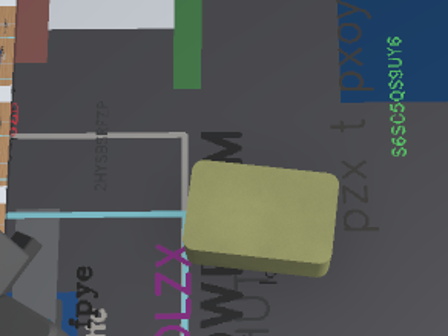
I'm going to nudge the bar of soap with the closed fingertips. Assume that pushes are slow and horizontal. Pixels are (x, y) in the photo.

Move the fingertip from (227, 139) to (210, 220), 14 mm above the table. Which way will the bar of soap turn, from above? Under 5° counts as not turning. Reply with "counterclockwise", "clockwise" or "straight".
counterclockwise
